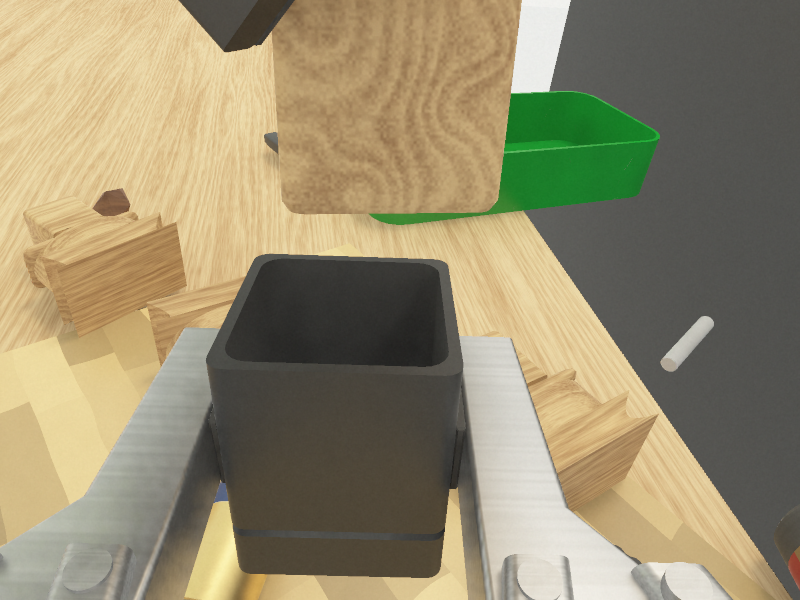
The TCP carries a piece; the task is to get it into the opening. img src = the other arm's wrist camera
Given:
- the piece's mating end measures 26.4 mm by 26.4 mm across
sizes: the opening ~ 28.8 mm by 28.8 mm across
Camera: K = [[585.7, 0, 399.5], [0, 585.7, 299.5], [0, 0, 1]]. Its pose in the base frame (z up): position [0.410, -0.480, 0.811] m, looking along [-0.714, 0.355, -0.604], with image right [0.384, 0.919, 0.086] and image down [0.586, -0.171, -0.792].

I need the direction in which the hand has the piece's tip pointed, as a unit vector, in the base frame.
[0.17, -0.02, -0.99]
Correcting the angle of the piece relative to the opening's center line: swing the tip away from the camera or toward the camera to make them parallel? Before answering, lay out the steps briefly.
Tip at (382, 182)
20 mm back along its center line: (385, 23)
If it were straight, that would be at (385, 24)
The difference has a component of 0.7 px away from the camera
At about 0.84 px/mm, that's 0.7 / 0.84 = 0.8 mm
Its back end leans asin(0.8 / 20) = 2° that way, so its tip points toward the camera
Final answer: away
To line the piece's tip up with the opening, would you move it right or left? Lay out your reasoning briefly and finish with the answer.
Tip at (382, 182), opening at (344, 304)
Gap along the axis ≈ 16.7 mm
Pushed straight in, it lands at (379, 288)
Its miss has a component of 35.1 px right
Scale that way ≈ 6.72 px/mm
Offset = 35.1 / 6.72 = 5.2 mm
Final answer: left
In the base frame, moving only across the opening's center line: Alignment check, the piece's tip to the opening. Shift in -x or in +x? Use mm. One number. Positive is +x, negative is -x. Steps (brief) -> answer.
Move right ≈ -5.2 mm, along [0.34, 0.94, 0.04]
Move away from the camera ≈ -5.1 mm, along [-0.93, 0.34, -0.13]
x: -5.2 × 0.34 + -5.1 × -0.93 = 3.0 mm
Final answer: 3.0
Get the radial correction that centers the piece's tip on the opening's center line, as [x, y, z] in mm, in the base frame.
[2.9, -6.6, 0.4]
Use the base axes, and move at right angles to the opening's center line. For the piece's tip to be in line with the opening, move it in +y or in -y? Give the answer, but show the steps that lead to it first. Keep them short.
Move right ≈ -5.2 mm, along [0.34, 0.94, 0.04]
Move away from the camera ≈ -5.1 mm, along [-0.93, 0.34, -0.13]
y: -5.2 × 0.94 + -5.1 × 0.34 = -6.6 mm
Final answer: -y
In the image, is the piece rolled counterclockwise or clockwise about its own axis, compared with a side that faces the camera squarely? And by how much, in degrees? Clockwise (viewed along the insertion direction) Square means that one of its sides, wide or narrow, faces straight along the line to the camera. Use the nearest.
counterclockwise, 7°
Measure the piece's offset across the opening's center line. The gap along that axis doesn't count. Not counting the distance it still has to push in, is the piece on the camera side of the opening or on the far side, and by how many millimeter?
On the far side, 5.1 mm.
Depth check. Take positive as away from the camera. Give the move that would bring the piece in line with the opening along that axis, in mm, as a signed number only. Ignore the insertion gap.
-5.1
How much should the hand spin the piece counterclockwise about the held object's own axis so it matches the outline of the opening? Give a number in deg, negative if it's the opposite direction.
-8
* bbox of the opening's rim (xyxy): [218, 257, 450, 367]
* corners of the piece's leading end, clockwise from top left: (292, 159), (451, 159), (494, 212), (287, 214)
